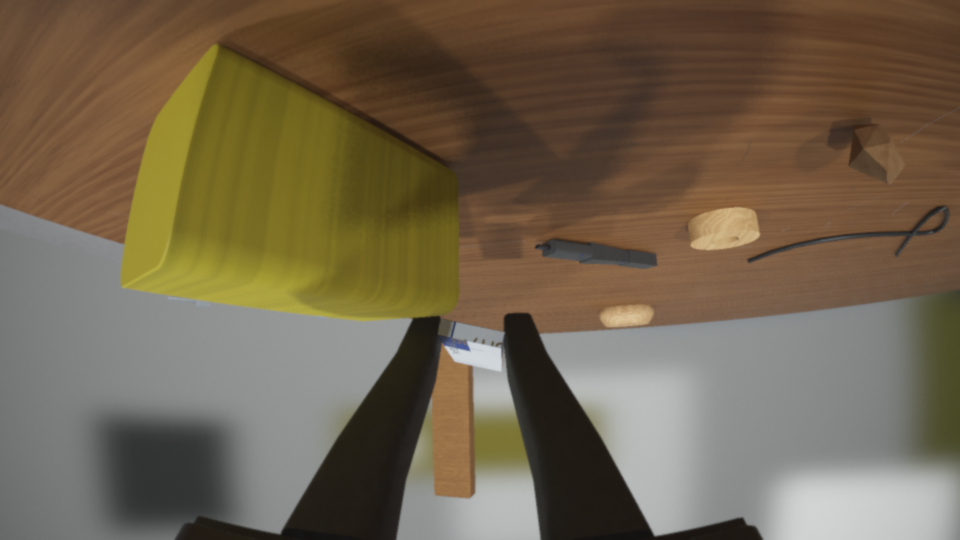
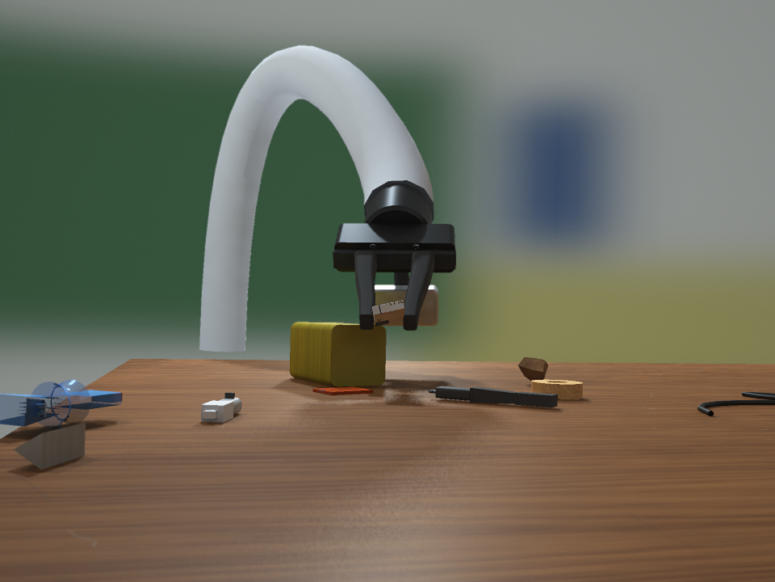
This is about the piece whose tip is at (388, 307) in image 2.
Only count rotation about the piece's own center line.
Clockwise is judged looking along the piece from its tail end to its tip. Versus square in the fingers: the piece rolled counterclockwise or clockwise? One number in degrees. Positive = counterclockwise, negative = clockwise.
-13.5
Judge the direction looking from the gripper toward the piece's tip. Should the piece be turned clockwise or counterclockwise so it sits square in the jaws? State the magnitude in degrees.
Counterclockwise, 13.5 degrees
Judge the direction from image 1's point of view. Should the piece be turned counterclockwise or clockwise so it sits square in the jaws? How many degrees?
Counterclockwise, 13.5 degrees
